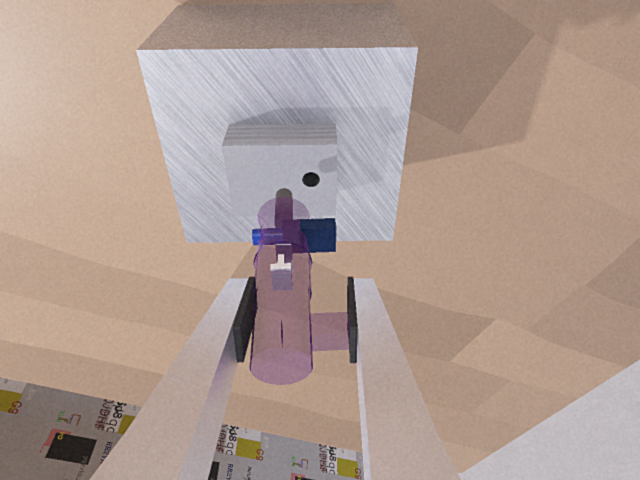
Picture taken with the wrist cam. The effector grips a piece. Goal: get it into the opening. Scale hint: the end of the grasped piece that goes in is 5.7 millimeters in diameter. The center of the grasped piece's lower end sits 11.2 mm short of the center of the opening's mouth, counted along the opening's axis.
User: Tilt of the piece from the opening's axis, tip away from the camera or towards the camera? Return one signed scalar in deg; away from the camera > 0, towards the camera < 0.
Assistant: 0
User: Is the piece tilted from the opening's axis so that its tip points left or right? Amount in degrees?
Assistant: 2° left
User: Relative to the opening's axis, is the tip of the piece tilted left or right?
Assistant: left
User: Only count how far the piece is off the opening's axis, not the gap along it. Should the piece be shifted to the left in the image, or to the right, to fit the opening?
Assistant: It should be shifted to the right.
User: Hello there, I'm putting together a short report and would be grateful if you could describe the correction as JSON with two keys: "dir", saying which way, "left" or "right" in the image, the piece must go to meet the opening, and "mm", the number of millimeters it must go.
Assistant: {"dir": "right", "mm": 9}
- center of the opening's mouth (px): (311, 179)
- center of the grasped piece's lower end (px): (284, 194)
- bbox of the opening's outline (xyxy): [302, 172, 319, 186]
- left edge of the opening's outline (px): (302, 179)
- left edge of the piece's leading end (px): (275, 194)
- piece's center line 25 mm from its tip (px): (283, 243)
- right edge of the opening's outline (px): (319, 180)
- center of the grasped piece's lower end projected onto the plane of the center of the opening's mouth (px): (285, 176)
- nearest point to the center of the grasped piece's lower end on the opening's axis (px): (310, 197)
